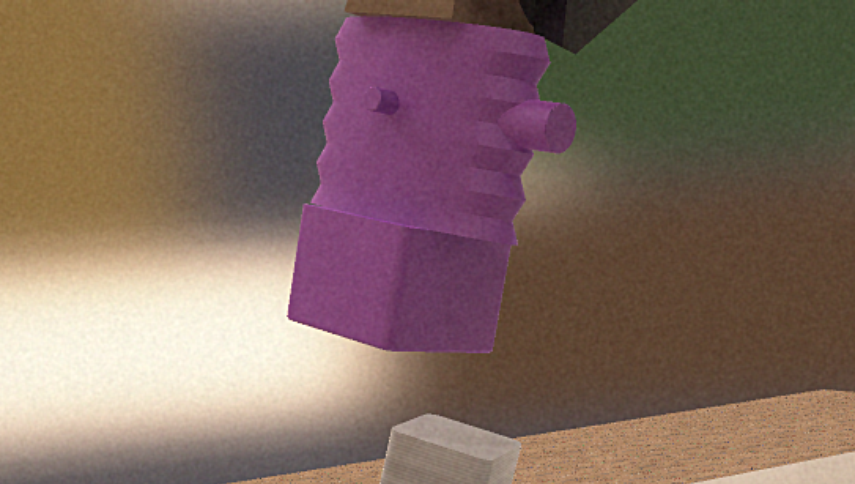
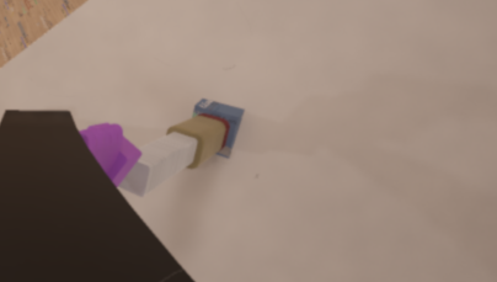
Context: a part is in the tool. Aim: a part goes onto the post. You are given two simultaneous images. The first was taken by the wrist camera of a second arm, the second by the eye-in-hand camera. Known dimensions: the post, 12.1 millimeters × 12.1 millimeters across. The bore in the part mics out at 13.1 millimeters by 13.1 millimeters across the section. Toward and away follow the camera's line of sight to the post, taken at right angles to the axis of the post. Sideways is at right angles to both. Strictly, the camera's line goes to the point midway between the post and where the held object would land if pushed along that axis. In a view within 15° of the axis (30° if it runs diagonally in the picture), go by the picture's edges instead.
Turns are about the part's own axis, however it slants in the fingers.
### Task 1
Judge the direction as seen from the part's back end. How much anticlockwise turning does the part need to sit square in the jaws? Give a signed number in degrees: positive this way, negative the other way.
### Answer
22.8
